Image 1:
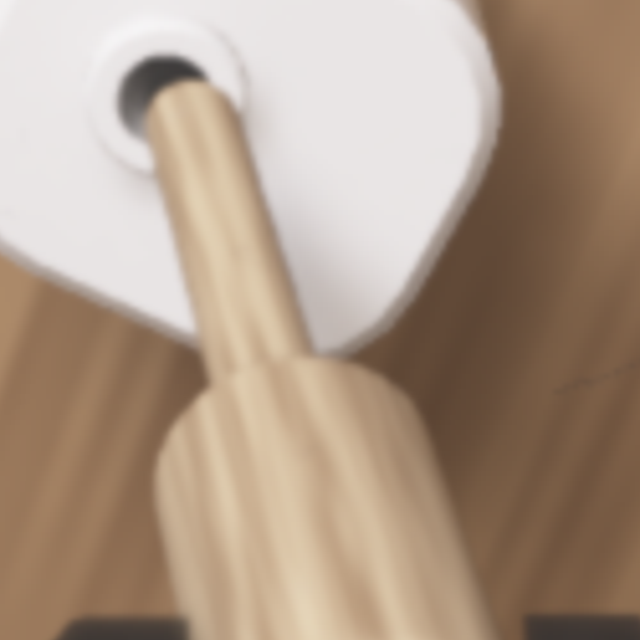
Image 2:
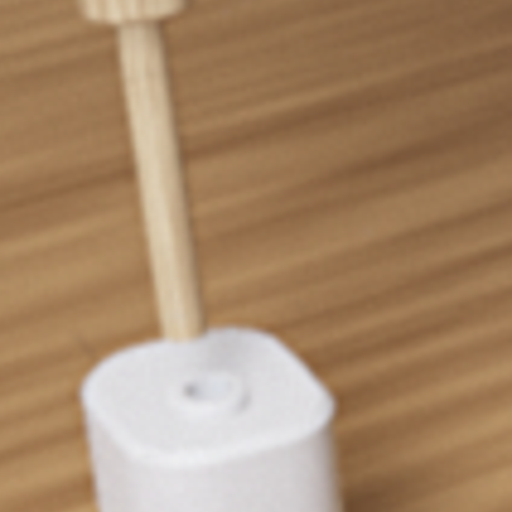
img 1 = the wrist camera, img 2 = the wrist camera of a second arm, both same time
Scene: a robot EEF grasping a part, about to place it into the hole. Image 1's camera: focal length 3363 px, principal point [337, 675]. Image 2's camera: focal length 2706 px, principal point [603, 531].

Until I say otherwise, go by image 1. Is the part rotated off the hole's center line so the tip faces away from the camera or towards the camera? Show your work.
If it were straight, the part would be seen about 19° from end-on
It's seen about 25° from end-on
Its back end leans 25 - 19 = 6° away from the camera, so its tip points towards the camera
So: Towards

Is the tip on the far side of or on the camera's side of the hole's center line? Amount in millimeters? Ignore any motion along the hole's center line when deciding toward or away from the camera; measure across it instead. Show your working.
Image 1: tip at [192, 126], hole at [165, 102]
Image 2: tip at [185, 335], hole at [208, 388]
Let g be the gap along the axis, d the offset away from image 1's camera, and s the offset to the right in image 1
s ≈ 1.5 mm
In image 1 it looks 1.2 mm out along the axis: 0.32 g + 0.95 d - 0.01 s = 1.2
In image 2 it looks 6.5 mm out along the axis: 0.88 g + 0.33 d + 0.35 s = 6.5
Solving: g = 7.2 mm, d = -1.2 mm
So: 1.2 mm to the camera's side

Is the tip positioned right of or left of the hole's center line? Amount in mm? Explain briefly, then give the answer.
Tip at [192, 126], hole at [165, 102]
Gap along the axis ≈ 7.2 mm
Pushed straight in, it lands at [193, 83]
Its miss has a component of 26.8 px right
Scale that way ≈ 17.89 px/mm
Offset = 26.8 / 17.89 = 1.5 mm
So: 1.5 mm right

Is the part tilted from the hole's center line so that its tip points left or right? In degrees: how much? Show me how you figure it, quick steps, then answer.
Tip at [192, 126]
30 mm back along its center line: [269, 392]
If it were straight, that would be at [191, 341]
The difference has a component of 79.7 px right
At about 21.54 px/mm, that's 79.7 / 21.54 = 3.7 mm
Its back end leans asin(3.7 / 30) = 7° that way, so its tip points left
So: 7° left
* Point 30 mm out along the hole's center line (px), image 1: [160, 304]
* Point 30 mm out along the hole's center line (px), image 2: [179, 153]
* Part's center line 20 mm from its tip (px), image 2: [161, 168]
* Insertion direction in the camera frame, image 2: [0.03, 0.85, 0.53]
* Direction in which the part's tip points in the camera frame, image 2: [0.08, 0.91, 0.40]
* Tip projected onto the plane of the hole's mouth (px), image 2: [192, 389]

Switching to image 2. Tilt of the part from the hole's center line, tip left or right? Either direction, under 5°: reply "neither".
neither

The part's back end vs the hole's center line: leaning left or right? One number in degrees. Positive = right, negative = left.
-1
